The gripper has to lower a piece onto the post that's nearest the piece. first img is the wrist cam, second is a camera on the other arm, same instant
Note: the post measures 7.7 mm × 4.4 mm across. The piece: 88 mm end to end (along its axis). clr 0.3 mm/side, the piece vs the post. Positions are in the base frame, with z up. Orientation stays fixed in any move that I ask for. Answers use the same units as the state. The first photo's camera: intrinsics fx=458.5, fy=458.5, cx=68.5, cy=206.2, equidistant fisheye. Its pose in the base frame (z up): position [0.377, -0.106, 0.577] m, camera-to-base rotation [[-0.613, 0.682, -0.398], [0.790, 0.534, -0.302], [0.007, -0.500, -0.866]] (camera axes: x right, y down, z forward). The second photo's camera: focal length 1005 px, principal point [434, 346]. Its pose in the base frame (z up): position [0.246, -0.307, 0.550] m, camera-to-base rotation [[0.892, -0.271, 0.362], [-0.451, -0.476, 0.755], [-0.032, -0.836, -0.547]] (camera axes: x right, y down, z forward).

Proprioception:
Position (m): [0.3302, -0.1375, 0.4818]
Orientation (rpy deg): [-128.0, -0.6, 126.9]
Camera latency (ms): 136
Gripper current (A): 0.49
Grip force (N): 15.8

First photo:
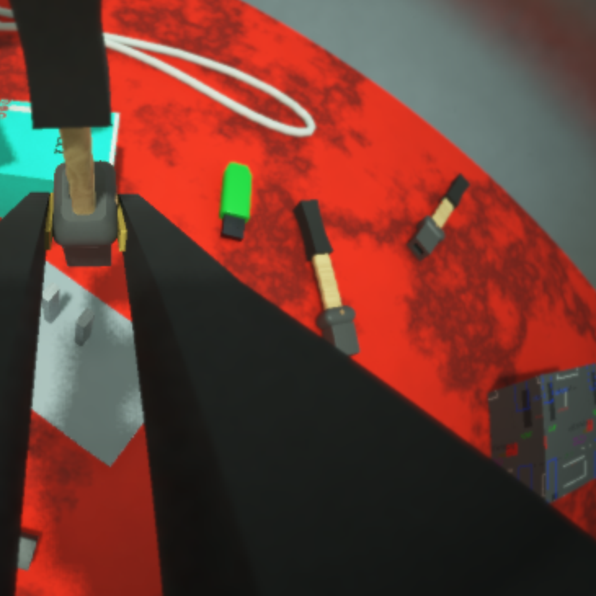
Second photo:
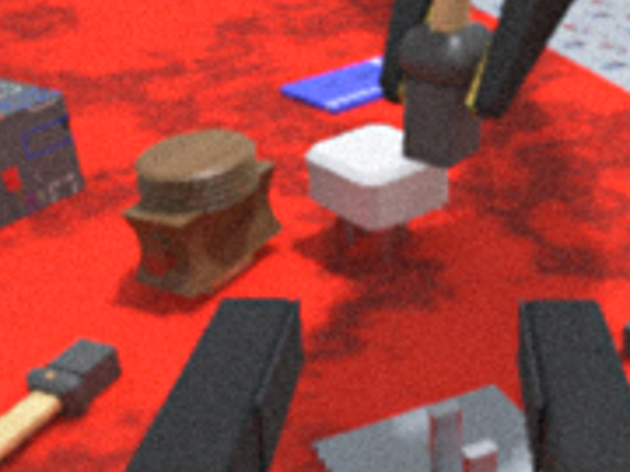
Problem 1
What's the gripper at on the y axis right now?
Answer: -0.1375
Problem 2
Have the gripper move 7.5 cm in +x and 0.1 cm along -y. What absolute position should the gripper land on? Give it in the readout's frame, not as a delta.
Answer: [0.4052, -0.1385, 0.4818]
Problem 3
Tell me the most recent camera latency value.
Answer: 136 ms
